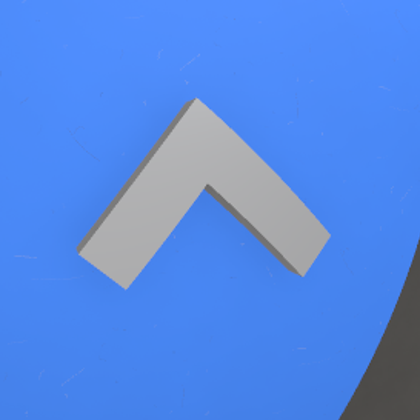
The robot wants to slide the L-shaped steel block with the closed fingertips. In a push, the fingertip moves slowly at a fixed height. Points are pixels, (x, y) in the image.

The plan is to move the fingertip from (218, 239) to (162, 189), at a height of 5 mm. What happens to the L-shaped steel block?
It slides, and turns clockwise by about 10° (seen from above).
